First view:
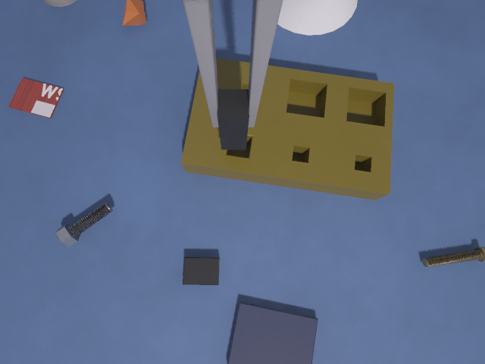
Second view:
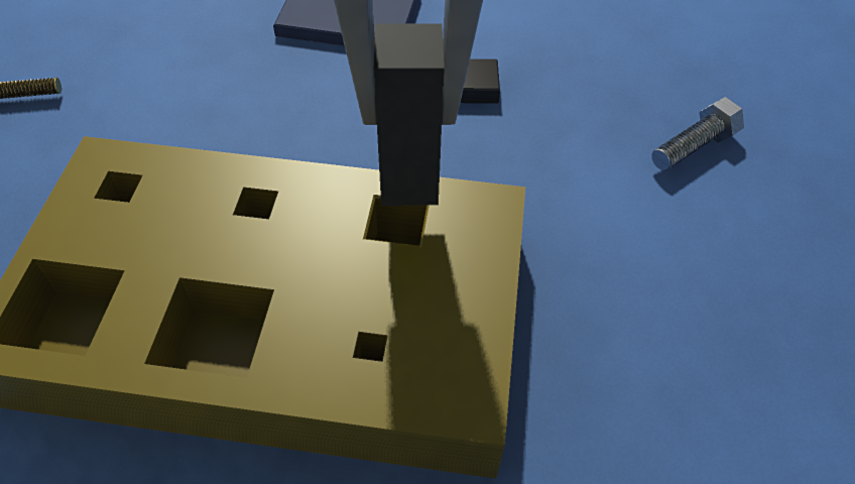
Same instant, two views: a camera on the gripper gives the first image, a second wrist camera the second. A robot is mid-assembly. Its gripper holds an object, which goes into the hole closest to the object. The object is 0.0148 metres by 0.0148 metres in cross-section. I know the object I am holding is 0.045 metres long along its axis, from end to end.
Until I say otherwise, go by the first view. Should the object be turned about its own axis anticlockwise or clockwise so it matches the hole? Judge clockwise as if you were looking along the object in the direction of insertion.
Clockwise
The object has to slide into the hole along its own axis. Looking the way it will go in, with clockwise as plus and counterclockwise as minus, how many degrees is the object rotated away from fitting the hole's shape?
-9°
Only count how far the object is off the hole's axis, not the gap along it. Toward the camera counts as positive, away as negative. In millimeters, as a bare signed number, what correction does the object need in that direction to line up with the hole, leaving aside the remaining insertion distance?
-0.9
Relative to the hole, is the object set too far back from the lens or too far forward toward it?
Too far forward toward the lens, 0.9 mm.
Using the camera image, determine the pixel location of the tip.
[233, 138]
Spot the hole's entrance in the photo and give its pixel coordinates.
[239, 145]
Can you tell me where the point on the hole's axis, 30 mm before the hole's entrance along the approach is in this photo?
[239, 126]
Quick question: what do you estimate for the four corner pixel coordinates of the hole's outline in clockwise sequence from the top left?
[229, 132], [252, 136], [248, 157], [225, 154]
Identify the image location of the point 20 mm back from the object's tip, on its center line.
[233, 124]
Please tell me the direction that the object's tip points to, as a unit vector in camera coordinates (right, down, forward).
[-0.02, 0.25, 0.97]
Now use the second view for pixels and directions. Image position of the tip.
[409, 183]
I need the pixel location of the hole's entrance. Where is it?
[397, 219]
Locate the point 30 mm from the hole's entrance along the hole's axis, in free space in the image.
[394, 143]
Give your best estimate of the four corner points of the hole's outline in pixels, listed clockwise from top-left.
[375, 196], [427, 202], [419, 244], [365, 237]
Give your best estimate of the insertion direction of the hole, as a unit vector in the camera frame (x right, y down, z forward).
[-0.02, 0.60, 0.80]
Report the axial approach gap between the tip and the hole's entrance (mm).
14.2
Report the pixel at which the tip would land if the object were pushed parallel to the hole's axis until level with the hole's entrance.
[409, 217]
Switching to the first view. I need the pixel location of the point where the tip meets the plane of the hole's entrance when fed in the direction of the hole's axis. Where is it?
[233, 146]
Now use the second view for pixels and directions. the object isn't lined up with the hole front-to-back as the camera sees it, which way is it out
back, away from the camera
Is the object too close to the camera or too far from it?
Too far
